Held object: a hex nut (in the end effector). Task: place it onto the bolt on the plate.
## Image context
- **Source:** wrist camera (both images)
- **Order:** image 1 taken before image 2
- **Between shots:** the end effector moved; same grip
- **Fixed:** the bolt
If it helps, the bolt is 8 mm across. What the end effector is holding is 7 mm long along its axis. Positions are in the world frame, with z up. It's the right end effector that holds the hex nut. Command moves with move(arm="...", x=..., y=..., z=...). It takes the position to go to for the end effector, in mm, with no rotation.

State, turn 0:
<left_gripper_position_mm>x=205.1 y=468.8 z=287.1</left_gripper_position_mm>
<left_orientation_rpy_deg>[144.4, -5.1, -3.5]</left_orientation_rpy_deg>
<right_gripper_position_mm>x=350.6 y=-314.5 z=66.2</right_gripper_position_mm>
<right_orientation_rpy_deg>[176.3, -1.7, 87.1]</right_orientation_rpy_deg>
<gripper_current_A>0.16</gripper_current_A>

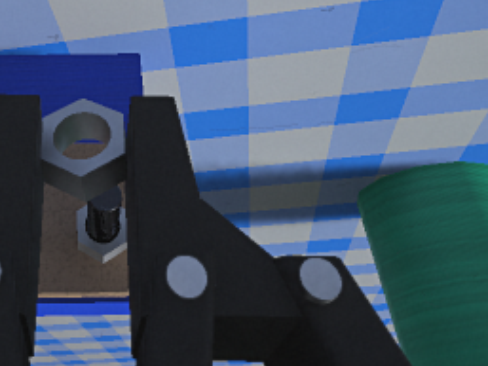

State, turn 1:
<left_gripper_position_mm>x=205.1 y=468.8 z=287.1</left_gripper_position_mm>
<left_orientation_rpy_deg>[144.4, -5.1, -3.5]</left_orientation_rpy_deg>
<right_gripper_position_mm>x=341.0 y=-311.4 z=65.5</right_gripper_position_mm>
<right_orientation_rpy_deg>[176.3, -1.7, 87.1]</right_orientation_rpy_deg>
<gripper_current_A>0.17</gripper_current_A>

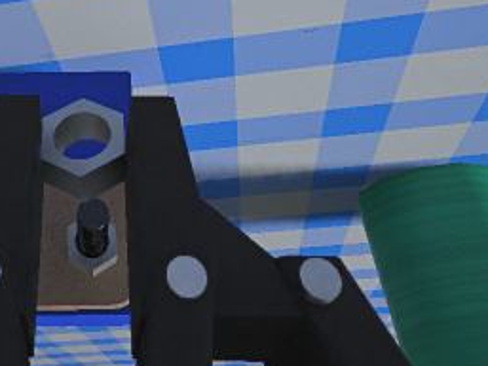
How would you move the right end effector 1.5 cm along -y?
move(arm="right", x=341.0, y=-326.4, z=65.5)
